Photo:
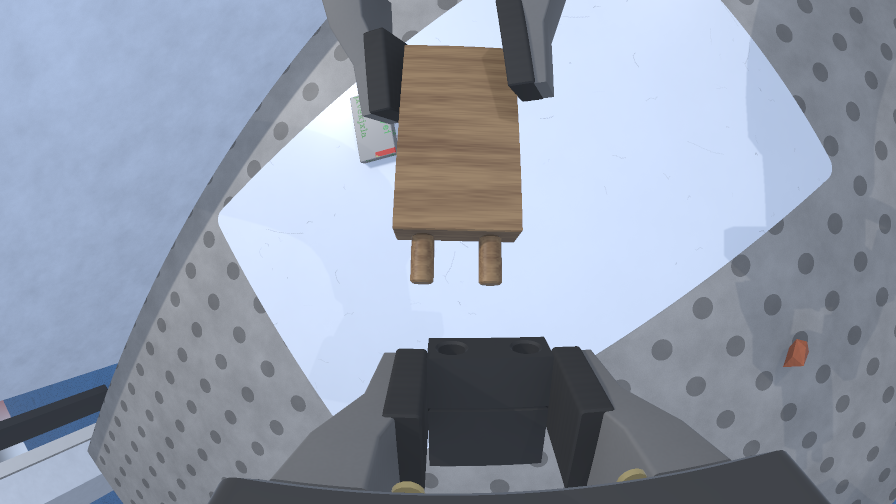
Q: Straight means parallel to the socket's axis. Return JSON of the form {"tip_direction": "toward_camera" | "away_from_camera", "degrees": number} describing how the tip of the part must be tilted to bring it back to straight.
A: {"tip_direction": "away_from_camera", "degrees": 24.8}
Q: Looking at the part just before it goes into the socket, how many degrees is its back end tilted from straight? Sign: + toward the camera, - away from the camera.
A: -24.8°
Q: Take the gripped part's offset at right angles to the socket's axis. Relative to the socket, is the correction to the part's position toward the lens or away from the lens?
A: Toward the lens
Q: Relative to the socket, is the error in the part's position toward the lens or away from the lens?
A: Away from the lens
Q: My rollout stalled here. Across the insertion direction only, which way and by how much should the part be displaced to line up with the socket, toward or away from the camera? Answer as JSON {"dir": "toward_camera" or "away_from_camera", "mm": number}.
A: {"dir": "toward_camera", "mm": 15.3}
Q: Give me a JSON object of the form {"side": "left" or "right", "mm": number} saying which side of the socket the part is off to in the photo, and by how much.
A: {"side": "left", "mm": 9.7}
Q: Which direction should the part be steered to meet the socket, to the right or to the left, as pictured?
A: It should be steered to the right.
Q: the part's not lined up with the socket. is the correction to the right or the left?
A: to the right
